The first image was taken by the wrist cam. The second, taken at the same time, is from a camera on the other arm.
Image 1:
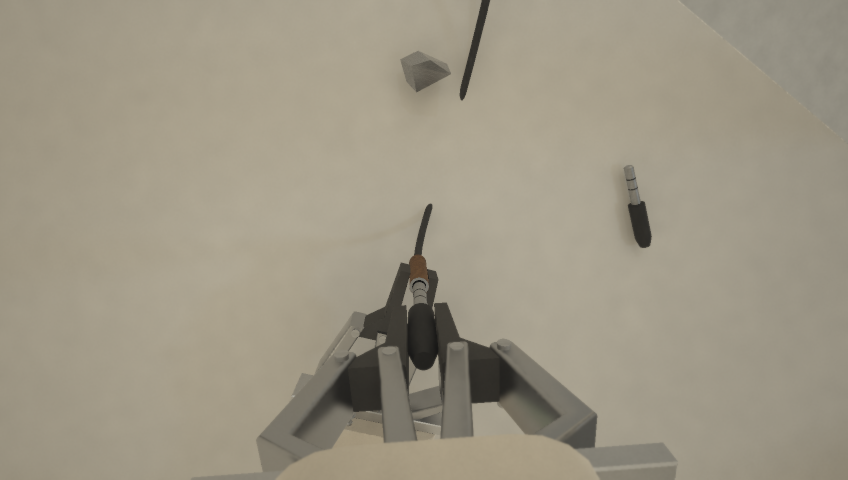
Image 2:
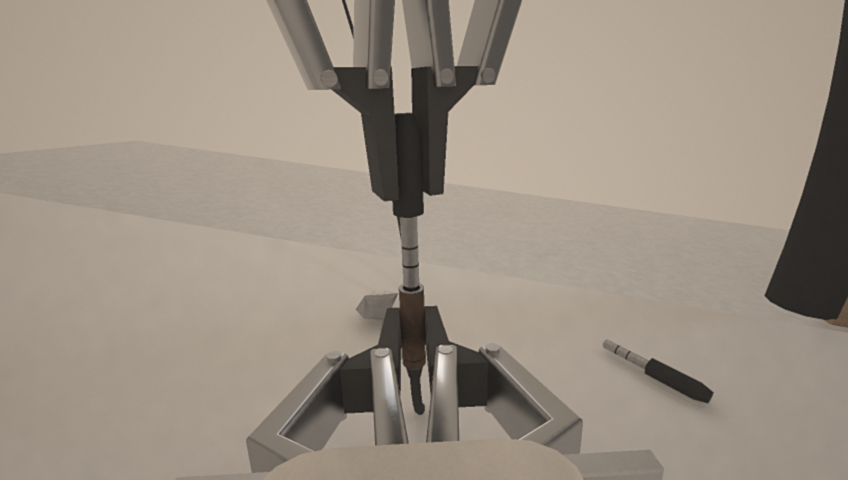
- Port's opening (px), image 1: (419, 286)
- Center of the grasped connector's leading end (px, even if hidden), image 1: (419, 287)
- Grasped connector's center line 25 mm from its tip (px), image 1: (420, 309)
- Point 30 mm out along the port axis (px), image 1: (420, 313)
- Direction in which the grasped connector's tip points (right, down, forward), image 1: [-0.03, -0.29, 0.96]
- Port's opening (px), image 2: (411, 287)
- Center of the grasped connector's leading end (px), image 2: (411, 285)
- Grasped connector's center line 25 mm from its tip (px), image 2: (408, 225)
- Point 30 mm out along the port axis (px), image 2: (408, 214)
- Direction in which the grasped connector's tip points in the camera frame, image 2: [0.03, 0.93, 0.36]
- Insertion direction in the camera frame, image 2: [0.02, 0.93, 0.36]
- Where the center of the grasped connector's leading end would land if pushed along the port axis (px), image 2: (411, 287)
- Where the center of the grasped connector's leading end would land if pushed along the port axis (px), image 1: (419, 286)
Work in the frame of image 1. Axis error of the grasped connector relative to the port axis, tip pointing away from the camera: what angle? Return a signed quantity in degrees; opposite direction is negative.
0
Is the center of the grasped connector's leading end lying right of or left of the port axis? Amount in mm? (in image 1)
0.0 mm
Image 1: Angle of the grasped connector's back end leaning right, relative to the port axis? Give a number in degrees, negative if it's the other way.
0
